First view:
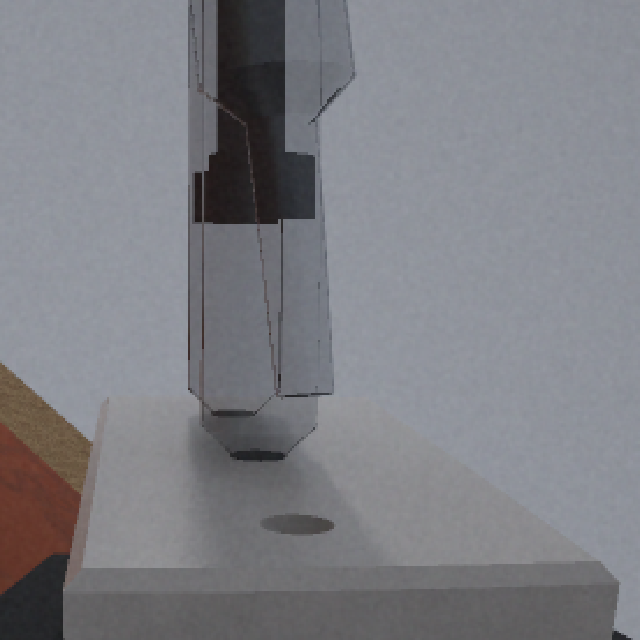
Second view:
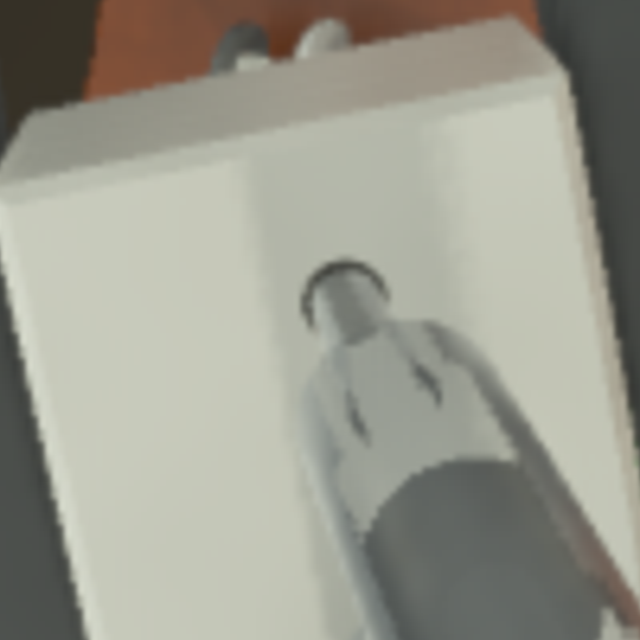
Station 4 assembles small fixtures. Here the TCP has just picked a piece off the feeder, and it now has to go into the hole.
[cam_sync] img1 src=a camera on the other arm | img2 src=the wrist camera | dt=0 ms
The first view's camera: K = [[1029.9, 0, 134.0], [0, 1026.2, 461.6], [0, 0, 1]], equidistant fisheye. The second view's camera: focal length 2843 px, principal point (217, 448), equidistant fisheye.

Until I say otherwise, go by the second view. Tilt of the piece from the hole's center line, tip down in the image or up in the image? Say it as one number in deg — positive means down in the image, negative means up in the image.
-5
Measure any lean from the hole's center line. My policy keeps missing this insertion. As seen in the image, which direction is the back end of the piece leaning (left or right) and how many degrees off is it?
Right, 6 degrees
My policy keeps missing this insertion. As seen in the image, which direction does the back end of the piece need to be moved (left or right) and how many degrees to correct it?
Left, 6 degrees
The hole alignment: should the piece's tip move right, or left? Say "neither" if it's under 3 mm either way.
neither
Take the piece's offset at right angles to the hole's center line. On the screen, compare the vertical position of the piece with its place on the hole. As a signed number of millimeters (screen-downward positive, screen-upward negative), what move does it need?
+2.0 mm
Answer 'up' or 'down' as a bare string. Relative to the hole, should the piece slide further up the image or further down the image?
down
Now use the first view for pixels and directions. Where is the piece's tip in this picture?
(305, 395)
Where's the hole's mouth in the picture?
(297, 524)
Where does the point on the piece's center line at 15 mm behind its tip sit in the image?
(287, 186)
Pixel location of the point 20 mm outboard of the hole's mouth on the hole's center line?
(304, 255)
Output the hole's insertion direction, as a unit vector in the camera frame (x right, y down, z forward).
[0.00, 0.98, 0.21]
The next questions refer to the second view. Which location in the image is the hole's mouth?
(345, 303)
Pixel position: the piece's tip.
(345, 303)
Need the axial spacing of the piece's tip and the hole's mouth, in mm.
10.1
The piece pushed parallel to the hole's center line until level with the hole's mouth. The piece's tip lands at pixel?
(340, 272)
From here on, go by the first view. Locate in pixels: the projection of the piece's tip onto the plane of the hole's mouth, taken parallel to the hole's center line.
(300, 531)
